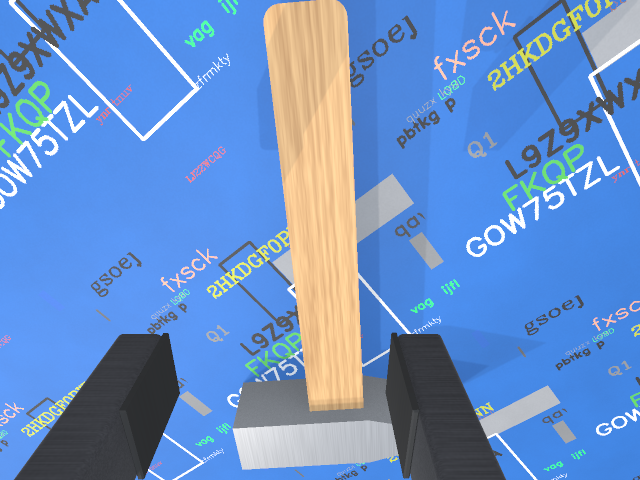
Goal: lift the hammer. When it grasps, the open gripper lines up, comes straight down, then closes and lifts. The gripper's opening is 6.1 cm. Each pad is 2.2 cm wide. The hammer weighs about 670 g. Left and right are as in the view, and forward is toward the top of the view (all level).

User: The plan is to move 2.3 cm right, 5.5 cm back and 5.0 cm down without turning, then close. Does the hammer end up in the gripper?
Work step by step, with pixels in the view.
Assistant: Open fingertips: (279, 380) and (410, 379)
Their height above the table: 2.5 cm
Way in: clear.
Between the pads: nothing. They close 0.2 cm short of it.
Answer: No

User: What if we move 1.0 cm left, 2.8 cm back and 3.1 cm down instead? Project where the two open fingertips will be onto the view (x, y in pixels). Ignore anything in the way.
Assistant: (187, 365) and (344, 365)

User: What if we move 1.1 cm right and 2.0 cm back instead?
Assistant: (219, 415) and (417, 414)
